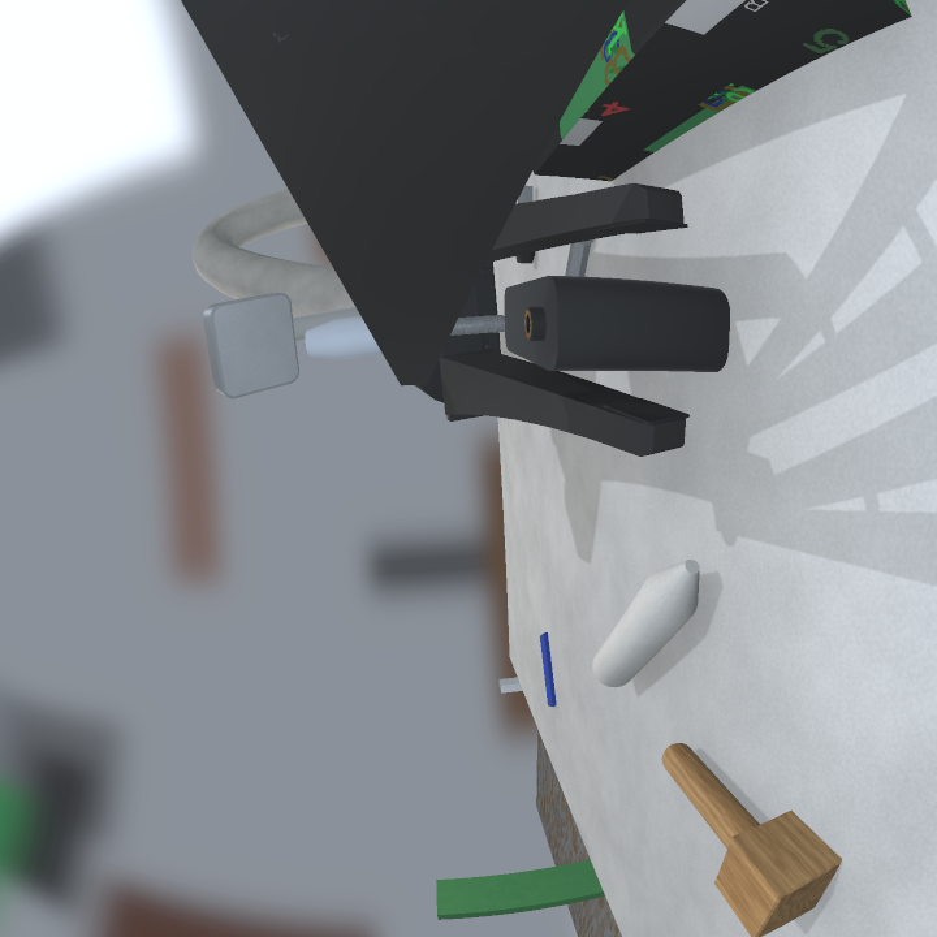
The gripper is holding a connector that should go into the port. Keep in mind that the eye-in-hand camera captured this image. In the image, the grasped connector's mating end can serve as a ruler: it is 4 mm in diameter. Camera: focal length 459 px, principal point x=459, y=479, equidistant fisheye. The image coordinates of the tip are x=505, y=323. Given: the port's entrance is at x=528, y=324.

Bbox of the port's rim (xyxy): [526, 314, 530, 333]
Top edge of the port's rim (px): x=527, y=314
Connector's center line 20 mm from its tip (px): x=419, y=329
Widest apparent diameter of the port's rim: 19 px
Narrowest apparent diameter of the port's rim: 4 px
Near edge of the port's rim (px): x=530, y=324
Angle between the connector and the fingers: 92 degrees
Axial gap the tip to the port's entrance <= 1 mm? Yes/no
No
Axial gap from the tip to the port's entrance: 4.6 mm
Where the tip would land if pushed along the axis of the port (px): x=524, y=322
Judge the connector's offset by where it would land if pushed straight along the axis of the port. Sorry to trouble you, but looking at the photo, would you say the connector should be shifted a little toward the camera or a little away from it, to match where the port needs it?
toward
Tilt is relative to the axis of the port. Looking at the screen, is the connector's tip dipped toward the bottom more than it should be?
No
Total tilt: 3 degrees
